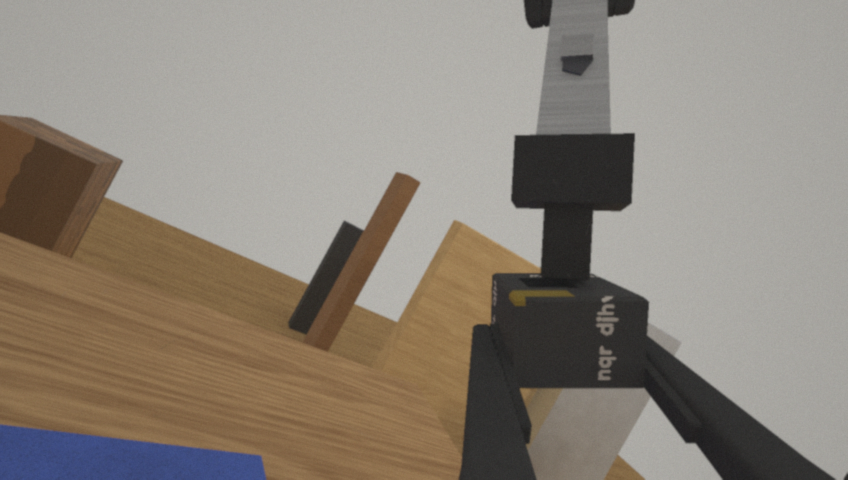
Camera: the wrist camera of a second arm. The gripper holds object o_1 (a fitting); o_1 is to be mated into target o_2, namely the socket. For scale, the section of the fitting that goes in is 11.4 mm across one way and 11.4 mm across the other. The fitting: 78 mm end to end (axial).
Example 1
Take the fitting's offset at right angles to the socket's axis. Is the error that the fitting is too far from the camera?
Yes
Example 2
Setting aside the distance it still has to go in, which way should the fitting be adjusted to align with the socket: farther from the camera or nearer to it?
Nearer
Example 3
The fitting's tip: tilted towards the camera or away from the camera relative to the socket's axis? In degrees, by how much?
towards, 8°
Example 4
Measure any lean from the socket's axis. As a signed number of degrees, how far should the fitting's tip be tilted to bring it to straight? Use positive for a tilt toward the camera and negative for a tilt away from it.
-8°
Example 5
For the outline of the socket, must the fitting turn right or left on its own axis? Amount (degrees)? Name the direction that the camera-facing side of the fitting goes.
right, 17°
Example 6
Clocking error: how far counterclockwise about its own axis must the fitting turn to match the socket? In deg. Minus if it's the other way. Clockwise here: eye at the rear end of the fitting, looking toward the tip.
17
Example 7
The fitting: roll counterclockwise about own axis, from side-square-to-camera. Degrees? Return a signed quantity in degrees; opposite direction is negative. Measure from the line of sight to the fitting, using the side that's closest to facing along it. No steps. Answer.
2
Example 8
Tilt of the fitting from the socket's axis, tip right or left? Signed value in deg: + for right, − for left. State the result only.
-1
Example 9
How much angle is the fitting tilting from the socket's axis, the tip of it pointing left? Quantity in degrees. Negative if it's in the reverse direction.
1
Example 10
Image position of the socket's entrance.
x=546, y=282
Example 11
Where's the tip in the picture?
x=563, y=277
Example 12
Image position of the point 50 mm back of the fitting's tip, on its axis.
x=574, y=83
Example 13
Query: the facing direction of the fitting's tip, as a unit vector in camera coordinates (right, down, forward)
[-0.06, 1.00, -0.03]
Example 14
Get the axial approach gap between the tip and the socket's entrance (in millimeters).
1.0 mm
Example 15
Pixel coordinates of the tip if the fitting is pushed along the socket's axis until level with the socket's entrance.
x=563, y=281
